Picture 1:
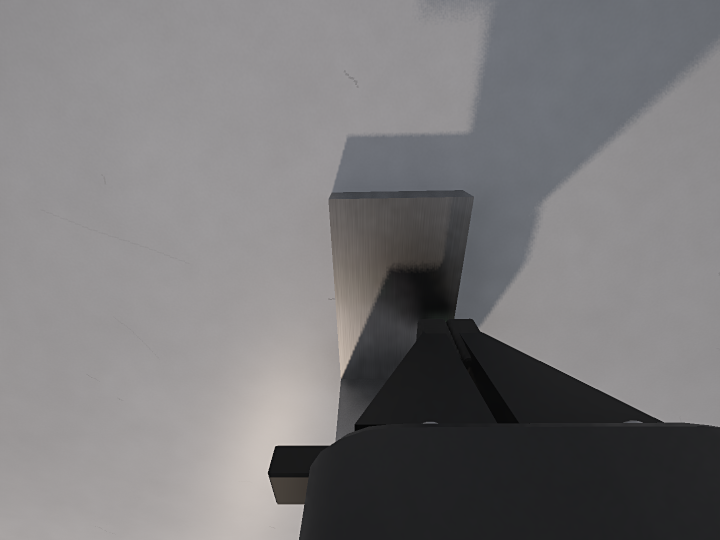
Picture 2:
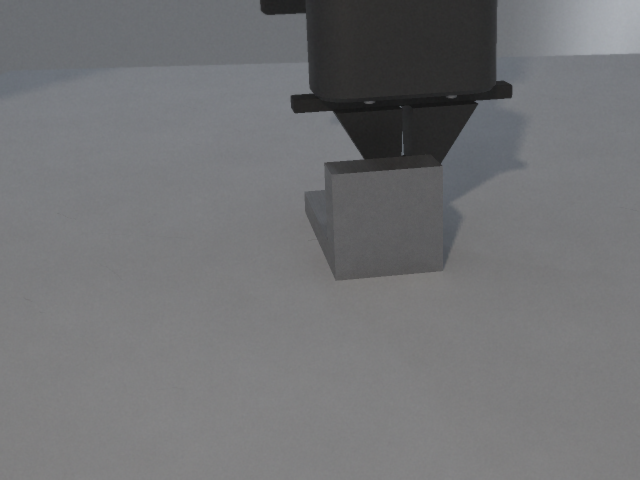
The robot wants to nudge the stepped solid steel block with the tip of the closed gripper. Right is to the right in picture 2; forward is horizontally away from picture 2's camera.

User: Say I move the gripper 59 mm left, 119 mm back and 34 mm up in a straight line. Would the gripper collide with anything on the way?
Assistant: Yes.
